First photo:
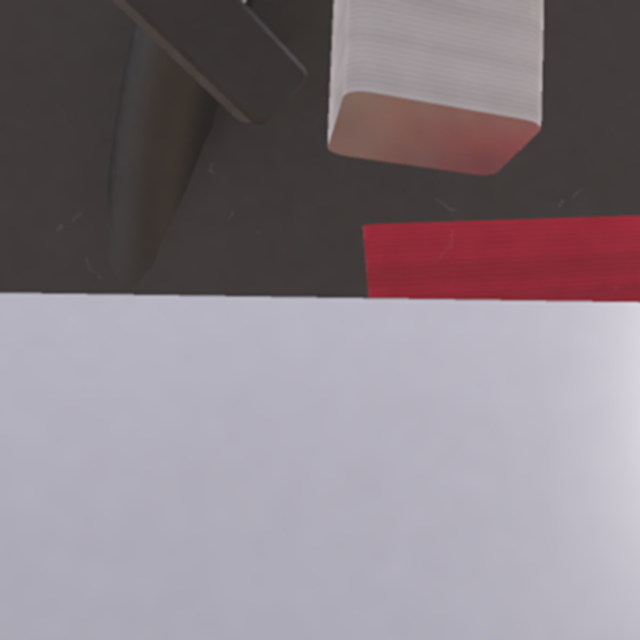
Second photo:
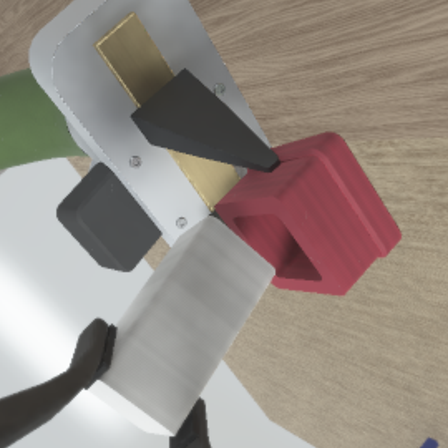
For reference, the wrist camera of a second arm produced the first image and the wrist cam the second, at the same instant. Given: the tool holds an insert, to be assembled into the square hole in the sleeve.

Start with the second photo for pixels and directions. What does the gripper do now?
Swing the insert's back end 9° to the left and 7° away from the viewer, pivoting on its leading end. Turn it 11° clockwise, as seen from its back end. Shift the insert 9.2 mm to the right. Then guide it straight in.
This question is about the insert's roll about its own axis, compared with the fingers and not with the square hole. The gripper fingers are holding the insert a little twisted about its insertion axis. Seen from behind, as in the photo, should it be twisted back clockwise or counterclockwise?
Clockwise
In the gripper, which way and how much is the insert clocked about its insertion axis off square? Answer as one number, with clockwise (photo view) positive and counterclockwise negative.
-5°
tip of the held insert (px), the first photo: (430, 139)
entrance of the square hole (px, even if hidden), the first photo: (496, 228)
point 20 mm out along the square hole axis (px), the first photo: (487, 82)
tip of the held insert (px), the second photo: (225, 254)
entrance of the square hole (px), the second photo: (275, 248)
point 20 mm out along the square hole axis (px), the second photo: (230, 296)
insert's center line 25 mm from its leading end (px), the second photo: (178, 324)
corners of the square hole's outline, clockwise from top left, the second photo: (230, 217), (276, 213), (325, 281), (275, 277)
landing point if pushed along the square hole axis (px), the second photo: (252, 226)
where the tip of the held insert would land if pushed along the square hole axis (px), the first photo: (436, 228)
